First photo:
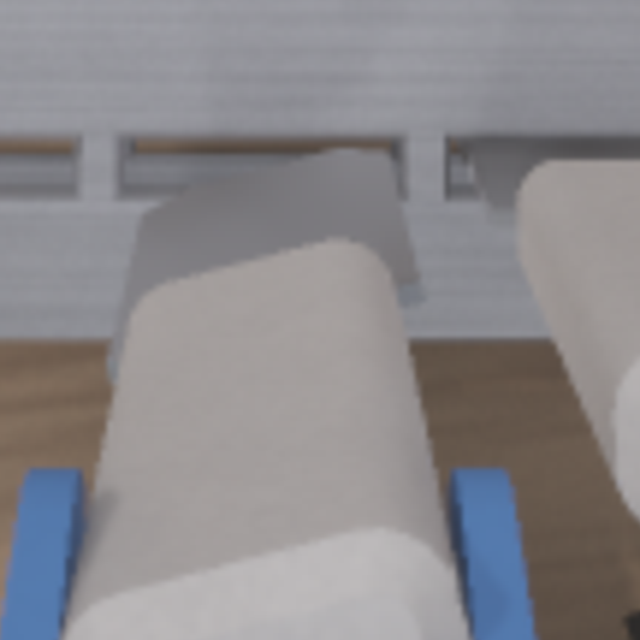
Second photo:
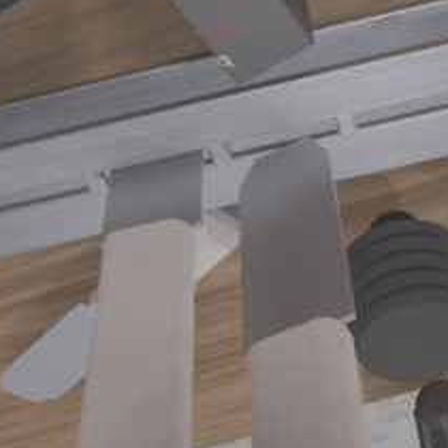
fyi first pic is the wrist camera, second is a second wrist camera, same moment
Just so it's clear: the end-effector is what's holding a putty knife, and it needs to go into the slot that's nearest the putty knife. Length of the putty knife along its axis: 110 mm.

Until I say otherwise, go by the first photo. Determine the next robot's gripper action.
Turn the putty knife 14 degrees clockwise, as seen from its rear end. Then guide it straight in.
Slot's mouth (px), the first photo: [262, 167]
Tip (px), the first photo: [266, 171]
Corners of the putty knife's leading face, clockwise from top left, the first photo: [193, 186], [337, 148], [339, 156], [195, 194]
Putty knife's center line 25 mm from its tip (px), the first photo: [266, 237]
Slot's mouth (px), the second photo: [282, 140]
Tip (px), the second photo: [282, 149]
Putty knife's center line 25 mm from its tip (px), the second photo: [289, 228]
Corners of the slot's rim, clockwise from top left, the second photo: [225, 145], [334, 120], [339, 136], [231, 160]
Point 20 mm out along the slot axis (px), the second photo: [288, 201]
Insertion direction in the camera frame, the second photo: [-0.09, -0.64, 0.76]
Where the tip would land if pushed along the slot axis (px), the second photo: [281, 141]
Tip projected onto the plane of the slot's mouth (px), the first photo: [266, 165]
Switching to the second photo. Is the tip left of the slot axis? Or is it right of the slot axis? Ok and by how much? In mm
0.3 mm left
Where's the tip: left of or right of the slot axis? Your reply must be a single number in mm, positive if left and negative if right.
0.3
